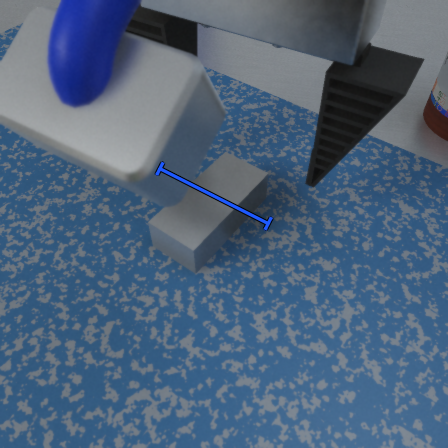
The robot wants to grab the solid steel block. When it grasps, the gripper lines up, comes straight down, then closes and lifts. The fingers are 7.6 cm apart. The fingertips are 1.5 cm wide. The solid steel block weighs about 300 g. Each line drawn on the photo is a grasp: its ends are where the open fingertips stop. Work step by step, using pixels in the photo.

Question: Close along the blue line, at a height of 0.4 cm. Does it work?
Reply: Open fingertips: [159, 168] and [268, 223]
Way in: clear.
The fingers overlap it by 1.6 cm from their tips.
Width at the pads: 3.0 cm
Once gripped, the pads press on it about 5° from head-on.
Weight: about 300 g
Center of mass: [211, 209], 1.3 cm horizontally from the middle of where it's gripped
The pads can hold that.
Answer: Yes.
